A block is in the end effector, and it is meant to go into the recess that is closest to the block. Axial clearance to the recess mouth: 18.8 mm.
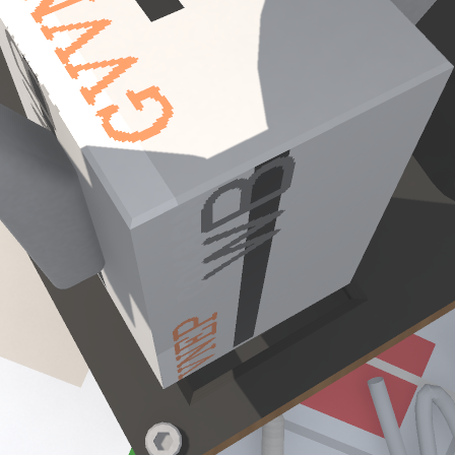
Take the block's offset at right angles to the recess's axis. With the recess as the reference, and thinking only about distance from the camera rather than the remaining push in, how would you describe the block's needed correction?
Further from the camera
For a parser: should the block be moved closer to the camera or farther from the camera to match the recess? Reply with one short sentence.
It should be moved farther from the camera.
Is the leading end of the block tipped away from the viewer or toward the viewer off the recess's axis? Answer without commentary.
toward
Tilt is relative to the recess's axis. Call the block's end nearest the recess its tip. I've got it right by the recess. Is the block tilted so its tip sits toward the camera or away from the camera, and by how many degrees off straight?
Tip toward the camera, 10°
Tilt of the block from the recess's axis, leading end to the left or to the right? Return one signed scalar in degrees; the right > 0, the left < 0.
2
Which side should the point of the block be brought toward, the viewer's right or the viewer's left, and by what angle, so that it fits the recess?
The viewer's left, 2°
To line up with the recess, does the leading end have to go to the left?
no
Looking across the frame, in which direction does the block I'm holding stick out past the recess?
To the left.
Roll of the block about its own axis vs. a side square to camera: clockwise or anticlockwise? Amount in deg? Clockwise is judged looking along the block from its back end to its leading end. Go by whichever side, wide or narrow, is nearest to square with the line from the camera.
30 degrees anticlockwise
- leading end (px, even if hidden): [204, 250]
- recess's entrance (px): [227, 263]
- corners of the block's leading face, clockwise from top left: [69, 219], [237, 137], [344, 283], [165, 385]
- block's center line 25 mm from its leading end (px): [204, 166]
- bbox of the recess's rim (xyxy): [102, 148, 354, 390]
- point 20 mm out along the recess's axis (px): [232, 230]
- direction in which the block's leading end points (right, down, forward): [-0.01, 0.43, 0.90]
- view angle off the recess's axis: 16 degrees
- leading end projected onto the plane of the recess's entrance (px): [202, 278]
